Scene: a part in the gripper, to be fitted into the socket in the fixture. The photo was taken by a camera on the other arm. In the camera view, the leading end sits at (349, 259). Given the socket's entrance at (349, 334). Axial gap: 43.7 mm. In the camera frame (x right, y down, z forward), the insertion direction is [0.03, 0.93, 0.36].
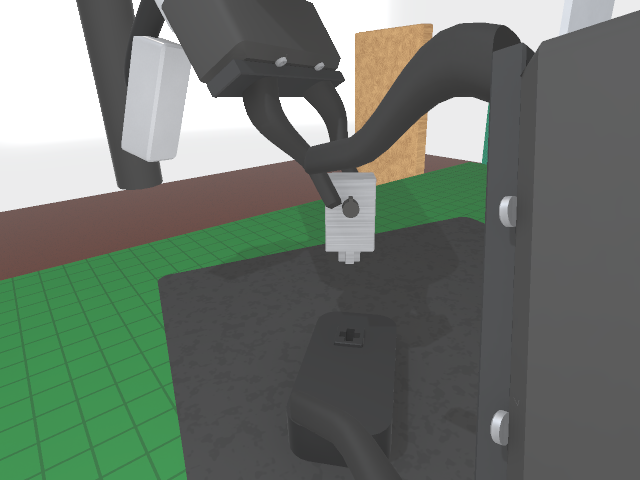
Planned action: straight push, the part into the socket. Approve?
Not yet. Twist the part 10° clockwise, as seen from its rear end. Then guide it straight in.
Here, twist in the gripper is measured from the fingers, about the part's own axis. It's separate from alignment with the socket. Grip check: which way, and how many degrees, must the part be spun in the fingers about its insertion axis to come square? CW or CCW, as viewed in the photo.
CW 26°
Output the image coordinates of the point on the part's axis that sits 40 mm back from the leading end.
(349, 179)
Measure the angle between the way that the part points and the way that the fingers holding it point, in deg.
31°
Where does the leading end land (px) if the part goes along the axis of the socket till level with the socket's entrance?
(349, 334)
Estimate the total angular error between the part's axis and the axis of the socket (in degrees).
2°
